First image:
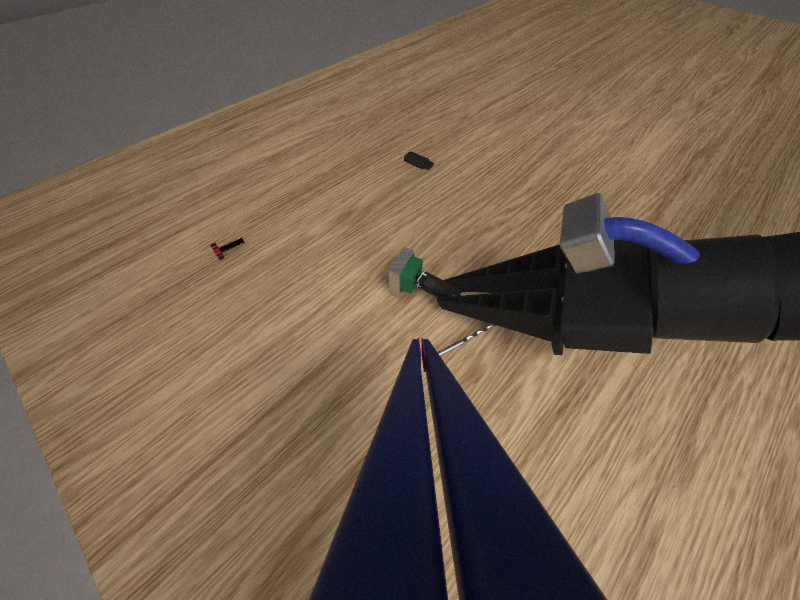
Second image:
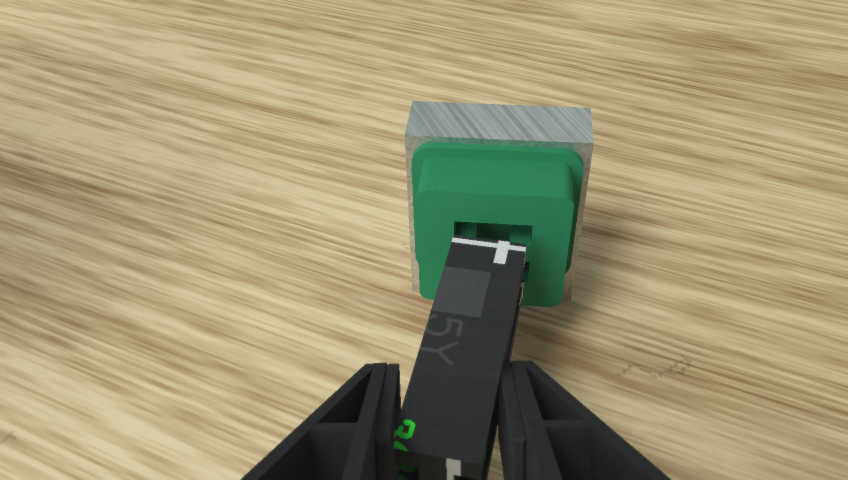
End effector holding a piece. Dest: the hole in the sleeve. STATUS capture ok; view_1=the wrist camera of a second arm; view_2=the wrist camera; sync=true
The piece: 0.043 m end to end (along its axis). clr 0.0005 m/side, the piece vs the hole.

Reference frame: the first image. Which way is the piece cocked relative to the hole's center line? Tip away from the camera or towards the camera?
Away
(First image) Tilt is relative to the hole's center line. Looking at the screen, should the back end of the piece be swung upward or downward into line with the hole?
upward
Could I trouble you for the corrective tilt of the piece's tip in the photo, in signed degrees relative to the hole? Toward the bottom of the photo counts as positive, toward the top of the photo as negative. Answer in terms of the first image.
+6°
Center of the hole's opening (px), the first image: (416, 277)
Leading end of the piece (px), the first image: (419, 278)
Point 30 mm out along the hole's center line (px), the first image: (445, 287)
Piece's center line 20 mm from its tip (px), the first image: (437, 287)
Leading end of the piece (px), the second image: (489, 265)
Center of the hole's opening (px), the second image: (491, 252)
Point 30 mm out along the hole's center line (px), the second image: (482, 385)
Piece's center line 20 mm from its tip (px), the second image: (467, 352)
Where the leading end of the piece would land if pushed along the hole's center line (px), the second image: (490, 252)
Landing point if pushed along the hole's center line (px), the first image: (416, 277)
